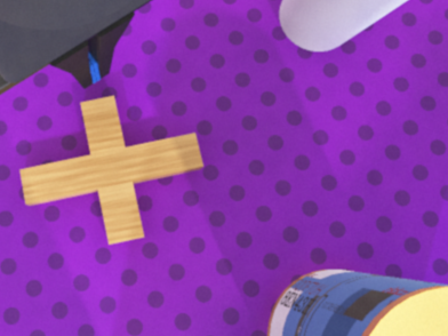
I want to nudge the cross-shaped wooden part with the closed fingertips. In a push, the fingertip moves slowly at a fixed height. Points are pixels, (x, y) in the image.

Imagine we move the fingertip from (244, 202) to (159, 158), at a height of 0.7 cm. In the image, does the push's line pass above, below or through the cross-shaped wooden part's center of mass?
Above it

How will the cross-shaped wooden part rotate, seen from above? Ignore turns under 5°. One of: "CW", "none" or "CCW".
CCW
